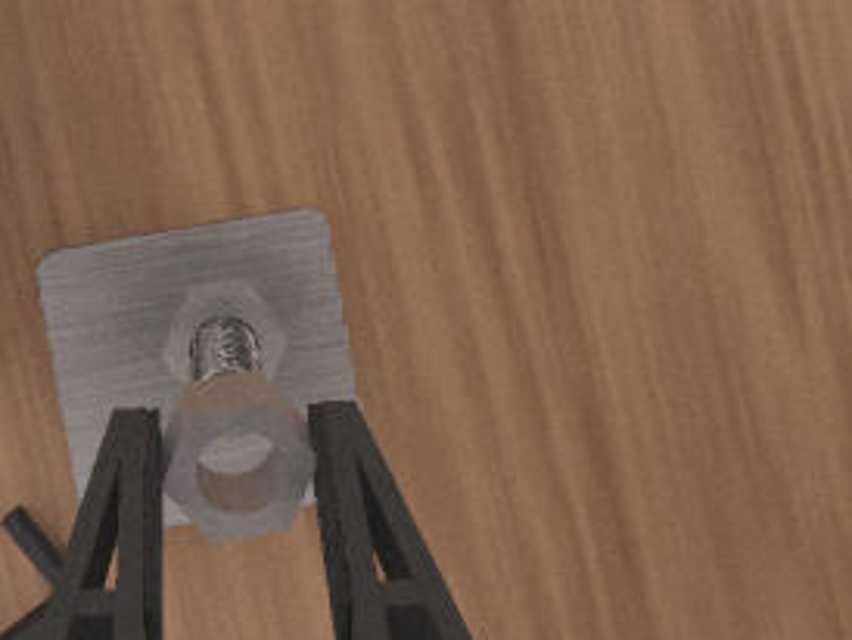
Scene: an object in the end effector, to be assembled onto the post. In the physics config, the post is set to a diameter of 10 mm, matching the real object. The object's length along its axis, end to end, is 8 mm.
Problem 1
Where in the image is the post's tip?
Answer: [229, 403]

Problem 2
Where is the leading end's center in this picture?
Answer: [232, 435]

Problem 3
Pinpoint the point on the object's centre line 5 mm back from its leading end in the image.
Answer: [236, 457]

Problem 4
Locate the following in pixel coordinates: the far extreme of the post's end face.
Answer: [232, 440]

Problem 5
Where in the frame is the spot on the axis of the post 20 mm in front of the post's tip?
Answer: [235, 471]

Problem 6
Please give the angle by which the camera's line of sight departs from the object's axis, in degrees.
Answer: 30

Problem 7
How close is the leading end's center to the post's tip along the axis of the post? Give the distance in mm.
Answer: 10.3 mm

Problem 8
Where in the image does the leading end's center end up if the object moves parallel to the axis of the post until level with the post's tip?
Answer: [229, 402]

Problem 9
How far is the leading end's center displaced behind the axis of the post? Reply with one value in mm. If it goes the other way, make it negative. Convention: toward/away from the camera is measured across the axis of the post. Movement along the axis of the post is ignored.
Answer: -0.1

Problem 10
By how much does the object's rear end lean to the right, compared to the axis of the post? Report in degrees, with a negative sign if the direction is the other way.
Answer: +4

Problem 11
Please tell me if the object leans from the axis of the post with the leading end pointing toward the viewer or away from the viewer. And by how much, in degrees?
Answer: 7° toward

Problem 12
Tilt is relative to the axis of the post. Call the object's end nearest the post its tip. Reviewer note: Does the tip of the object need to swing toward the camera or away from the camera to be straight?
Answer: The tip needs to swing 7° away from the camera.
